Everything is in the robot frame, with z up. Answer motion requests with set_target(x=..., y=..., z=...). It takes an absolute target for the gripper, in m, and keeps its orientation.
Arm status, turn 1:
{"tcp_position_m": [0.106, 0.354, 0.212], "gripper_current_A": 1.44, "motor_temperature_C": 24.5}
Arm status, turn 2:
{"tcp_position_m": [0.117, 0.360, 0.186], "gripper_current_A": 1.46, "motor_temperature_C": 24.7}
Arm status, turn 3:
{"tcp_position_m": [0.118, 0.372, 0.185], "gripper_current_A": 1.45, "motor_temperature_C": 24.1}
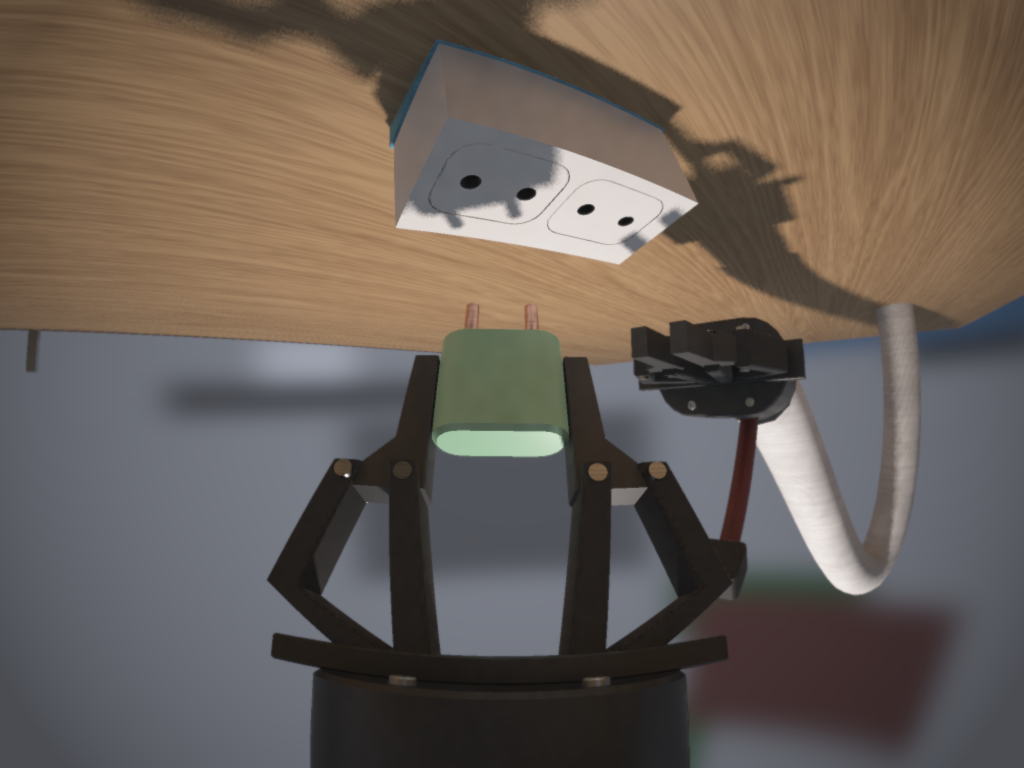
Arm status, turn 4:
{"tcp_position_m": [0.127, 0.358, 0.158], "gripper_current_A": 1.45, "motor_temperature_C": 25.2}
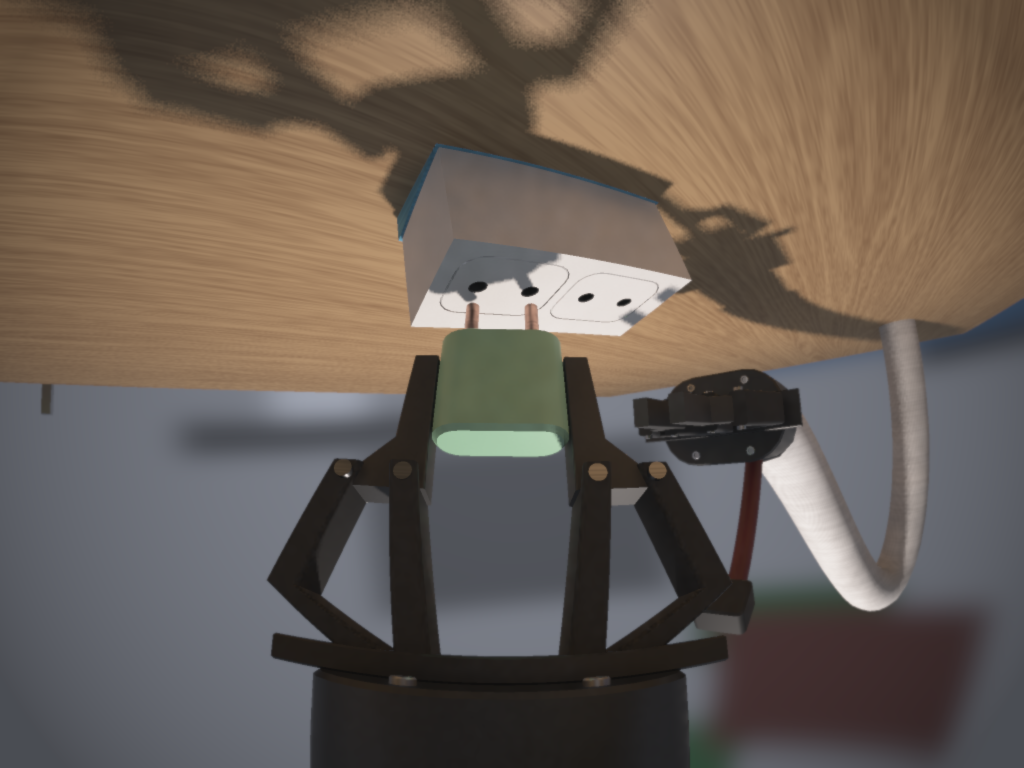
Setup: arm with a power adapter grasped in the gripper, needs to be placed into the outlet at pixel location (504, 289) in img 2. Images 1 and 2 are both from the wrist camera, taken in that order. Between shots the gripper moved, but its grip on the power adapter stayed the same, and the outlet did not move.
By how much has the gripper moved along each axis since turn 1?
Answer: [0.021, 0.004, -0.054]
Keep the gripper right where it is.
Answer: set_target(x=0.127, y=0.358, z=0.158)
